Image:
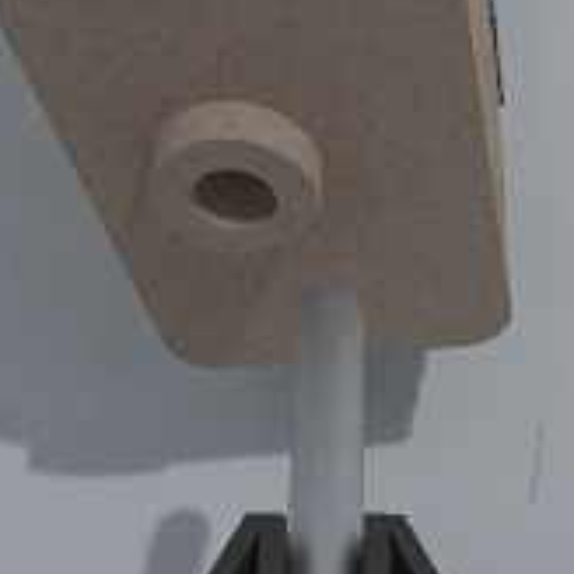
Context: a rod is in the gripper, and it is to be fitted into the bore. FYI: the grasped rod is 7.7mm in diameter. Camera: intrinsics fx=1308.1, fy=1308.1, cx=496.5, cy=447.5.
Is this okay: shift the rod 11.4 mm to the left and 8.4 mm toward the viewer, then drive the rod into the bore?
No. Swing the rod's back end 2.4 degrees away from the viewer, pivoting on its tip. Then make that move, and slide it straight in.
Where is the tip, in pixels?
(330,291)
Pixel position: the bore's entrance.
(234,200)
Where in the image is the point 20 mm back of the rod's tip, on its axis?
(327,429)
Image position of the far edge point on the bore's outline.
(233,228)
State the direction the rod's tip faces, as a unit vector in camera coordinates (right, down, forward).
[-0.06, -0.82, 0.58]
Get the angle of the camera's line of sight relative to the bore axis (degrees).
46.8
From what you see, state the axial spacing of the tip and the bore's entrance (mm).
4.9
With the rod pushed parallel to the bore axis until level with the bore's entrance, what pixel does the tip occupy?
(331,259)
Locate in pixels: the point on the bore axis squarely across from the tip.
(231,233)
